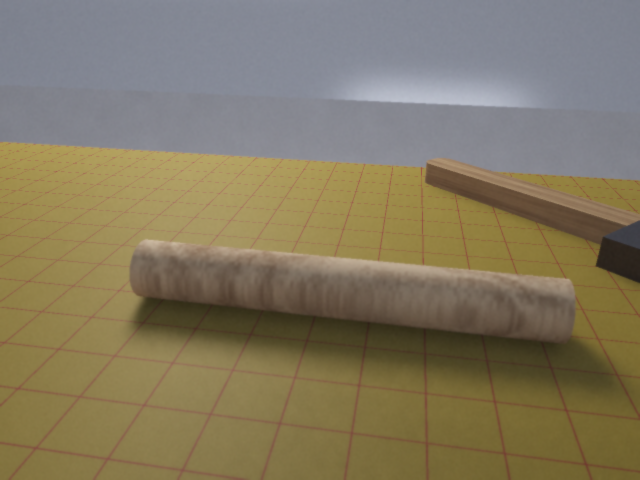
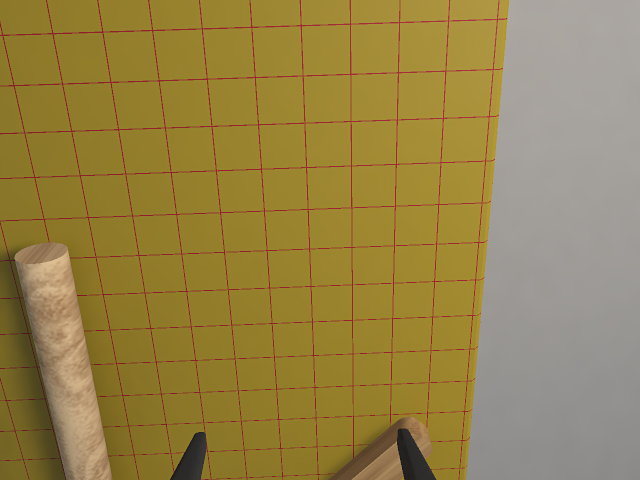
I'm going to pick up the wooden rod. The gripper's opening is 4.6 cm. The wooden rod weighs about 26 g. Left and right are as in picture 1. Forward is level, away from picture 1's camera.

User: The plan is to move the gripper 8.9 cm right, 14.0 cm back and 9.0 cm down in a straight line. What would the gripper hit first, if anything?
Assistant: Nothing
